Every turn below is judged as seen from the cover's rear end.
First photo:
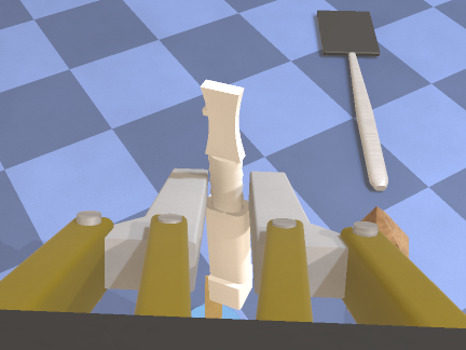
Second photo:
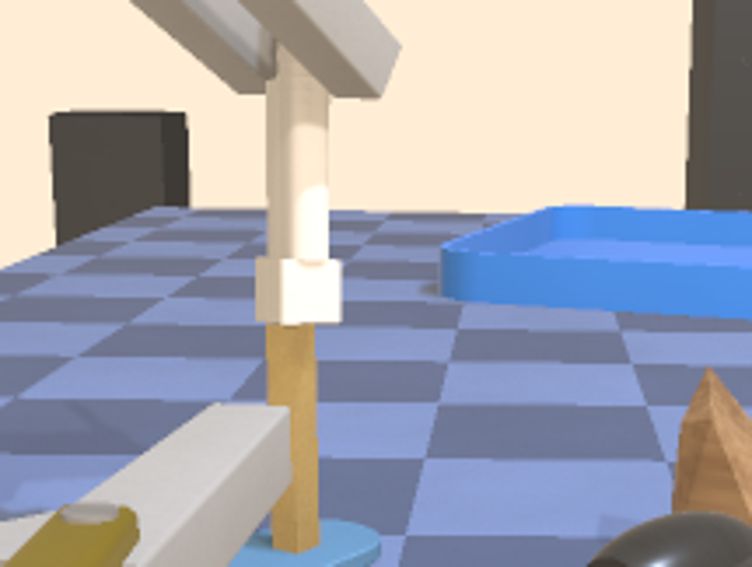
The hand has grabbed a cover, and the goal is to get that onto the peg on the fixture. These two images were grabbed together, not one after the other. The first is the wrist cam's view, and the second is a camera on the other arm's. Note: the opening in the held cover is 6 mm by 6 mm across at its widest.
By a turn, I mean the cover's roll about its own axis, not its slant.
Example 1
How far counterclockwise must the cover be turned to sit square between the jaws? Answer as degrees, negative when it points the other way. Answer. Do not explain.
+22

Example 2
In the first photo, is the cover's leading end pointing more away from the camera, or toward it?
Away
